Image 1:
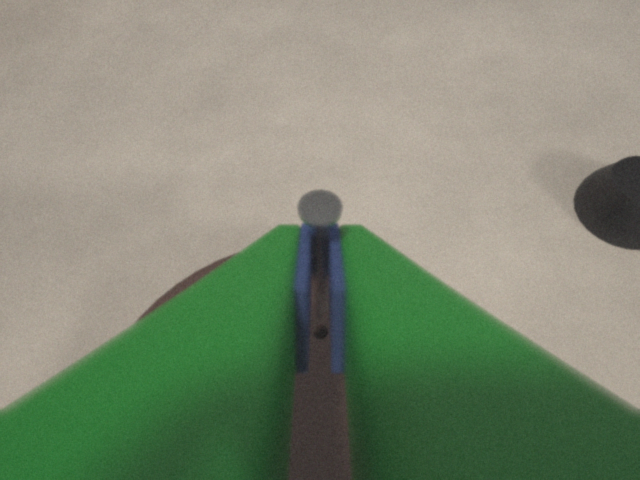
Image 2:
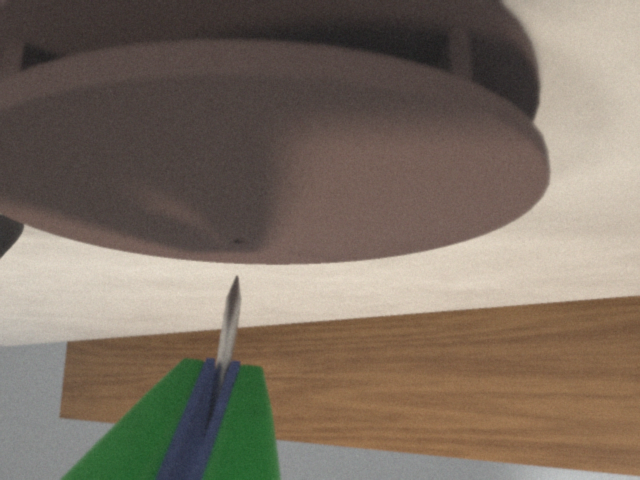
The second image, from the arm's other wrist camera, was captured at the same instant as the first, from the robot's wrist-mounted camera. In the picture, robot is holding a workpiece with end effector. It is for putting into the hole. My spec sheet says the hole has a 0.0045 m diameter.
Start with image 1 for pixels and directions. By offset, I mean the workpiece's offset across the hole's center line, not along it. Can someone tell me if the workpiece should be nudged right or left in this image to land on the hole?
It should be nudged left.
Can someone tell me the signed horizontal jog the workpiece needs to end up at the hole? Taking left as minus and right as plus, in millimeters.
-0.7 mm
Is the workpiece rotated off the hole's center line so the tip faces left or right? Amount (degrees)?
Left, 6°
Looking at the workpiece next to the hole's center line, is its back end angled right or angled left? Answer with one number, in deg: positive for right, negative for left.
6
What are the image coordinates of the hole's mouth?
(320, 332)
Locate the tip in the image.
(320, 318)
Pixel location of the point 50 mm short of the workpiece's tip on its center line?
(320, 208)
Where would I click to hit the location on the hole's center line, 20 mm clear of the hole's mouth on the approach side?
(312, 300)
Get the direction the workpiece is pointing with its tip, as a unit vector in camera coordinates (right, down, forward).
[0.00, 0.56, 0.83]
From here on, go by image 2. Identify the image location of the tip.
(237, 275)
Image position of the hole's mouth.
(241, 241)
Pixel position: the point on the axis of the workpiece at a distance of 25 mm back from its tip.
(223, 373)
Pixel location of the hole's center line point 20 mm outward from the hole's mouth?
(238, 317)
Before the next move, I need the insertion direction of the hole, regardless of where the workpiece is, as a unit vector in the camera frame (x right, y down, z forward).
[-0.01, -0.97, 0.24]
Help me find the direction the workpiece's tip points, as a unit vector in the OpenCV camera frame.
[0.10, -0.97, 0.23]
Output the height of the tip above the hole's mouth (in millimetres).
9.1 mm
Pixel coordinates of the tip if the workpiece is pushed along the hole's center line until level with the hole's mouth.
(238, 241)
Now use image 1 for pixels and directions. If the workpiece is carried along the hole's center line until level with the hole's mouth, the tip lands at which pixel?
(323, 331)
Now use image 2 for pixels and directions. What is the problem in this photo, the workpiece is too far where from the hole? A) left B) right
A
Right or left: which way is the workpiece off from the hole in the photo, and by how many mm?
Left, 0.7 mm
